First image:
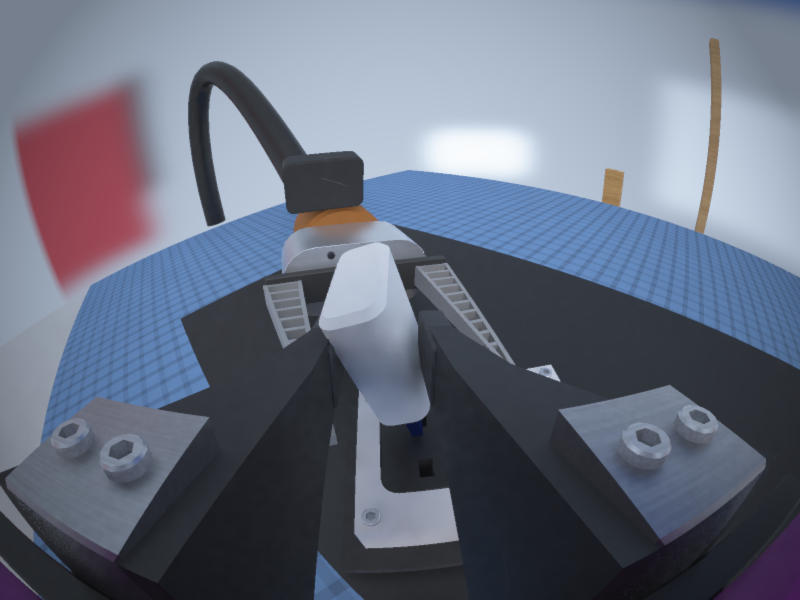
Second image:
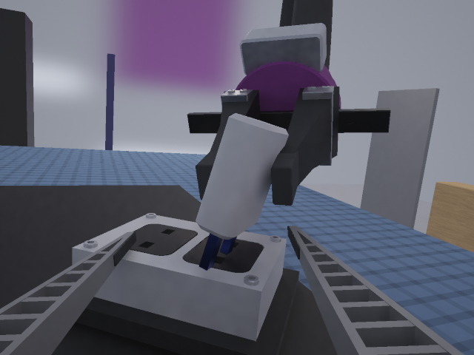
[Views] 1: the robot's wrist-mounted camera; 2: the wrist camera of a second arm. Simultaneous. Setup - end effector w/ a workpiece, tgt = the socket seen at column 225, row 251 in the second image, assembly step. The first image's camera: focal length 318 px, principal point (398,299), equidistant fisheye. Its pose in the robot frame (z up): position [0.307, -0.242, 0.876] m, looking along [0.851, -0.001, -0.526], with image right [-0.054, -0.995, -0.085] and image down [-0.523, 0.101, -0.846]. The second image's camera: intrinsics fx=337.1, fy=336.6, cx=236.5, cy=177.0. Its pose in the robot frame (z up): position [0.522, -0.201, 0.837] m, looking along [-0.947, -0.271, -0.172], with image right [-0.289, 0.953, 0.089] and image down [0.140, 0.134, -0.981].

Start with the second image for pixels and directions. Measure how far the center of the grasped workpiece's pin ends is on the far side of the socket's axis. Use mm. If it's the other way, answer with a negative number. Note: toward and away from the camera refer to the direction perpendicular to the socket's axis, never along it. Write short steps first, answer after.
The second image: tip at (216,258), socket at (225,251)
The first image: tip at (416,406), socket at (423,442)
Let g be the gap along the axis, d the offset away from the second image's camera, and s the offset to the right in the second image
s ≈ -4.1 mm
In the second image it looks -3.5 mm out along the axis: 0.92 g + 0.38 d + 0.01 s = -3.5
In the first image it looks 14.7 mm out along the axis: 0.53 g - 0.79 d - 0.3 s = 14.7
Solving: g = 2.6 mm, d = -15.3 mm
Final answer: -15.3

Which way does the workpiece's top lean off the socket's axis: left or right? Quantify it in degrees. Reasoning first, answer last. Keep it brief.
Tip at (216,258)
50 mm back along its center line: (252,153)
If it were straight, that would be at (225,147)
The difference has a component of 27.0 px right
At about 2.39 px/mm, that's 27.0 / 2.39 = 11.3 mm
Its top leans asin(11.3 / 50) = 13° that way, so its tip points left
Final answer: right, 13°

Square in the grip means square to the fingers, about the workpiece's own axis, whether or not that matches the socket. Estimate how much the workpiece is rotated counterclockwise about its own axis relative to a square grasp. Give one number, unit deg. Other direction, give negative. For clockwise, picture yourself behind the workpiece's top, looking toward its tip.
-3

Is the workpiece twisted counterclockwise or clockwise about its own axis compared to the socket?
clockwise

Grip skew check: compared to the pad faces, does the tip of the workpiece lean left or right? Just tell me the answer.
left

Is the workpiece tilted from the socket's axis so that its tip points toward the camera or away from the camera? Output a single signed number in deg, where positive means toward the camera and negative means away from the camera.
-1
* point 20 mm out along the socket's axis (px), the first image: (421,410)
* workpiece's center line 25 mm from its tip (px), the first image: (397,366)
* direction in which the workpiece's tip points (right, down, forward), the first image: [0.30, 0.78, 0.55]
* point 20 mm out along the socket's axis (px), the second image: (229,212)
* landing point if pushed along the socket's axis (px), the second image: (216,264)
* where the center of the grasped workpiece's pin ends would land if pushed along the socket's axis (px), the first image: (417,410)

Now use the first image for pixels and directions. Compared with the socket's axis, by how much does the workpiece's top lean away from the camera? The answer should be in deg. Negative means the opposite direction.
-3

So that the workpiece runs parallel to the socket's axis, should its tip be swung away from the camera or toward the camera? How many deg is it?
toward, 3°
